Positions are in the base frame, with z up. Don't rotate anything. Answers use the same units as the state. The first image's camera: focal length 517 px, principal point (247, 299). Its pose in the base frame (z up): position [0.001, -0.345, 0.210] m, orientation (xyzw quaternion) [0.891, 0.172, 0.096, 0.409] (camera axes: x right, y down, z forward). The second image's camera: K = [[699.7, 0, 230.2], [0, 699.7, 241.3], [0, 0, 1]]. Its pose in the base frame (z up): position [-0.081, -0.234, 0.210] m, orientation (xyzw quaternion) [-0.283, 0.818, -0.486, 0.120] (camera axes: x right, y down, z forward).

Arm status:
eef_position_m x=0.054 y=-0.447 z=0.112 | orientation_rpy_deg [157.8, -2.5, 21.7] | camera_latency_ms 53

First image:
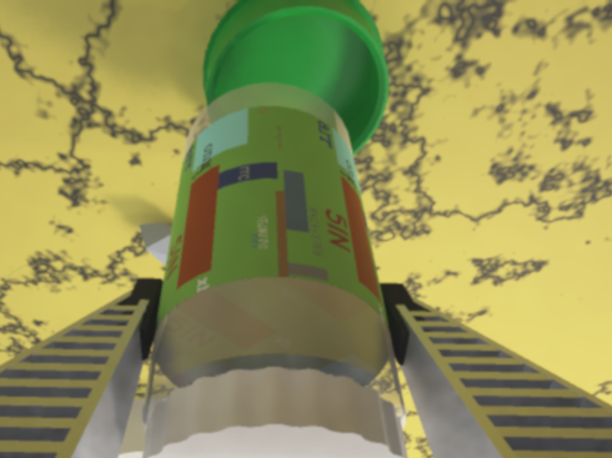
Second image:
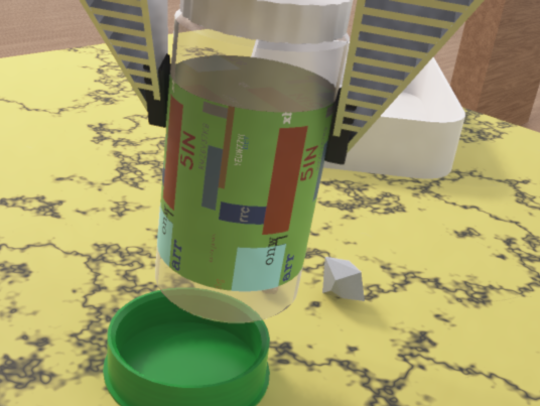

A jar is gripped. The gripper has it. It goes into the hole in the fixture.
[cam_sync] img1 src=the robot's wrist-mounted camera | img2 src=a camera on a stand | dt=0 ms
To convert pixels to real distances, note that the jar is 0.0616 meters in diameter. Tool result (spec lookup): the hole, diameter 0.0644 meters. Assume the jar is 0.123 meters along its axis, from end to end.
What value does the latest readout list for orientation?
[157.8, -2.5, 21.7]

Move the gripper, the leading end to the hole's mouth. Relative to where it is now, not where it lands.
x=0.008 y=0.013 z=-0.024

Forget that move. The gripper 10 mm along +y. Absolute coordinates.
x=0.054 y=-0.437 z=0.112
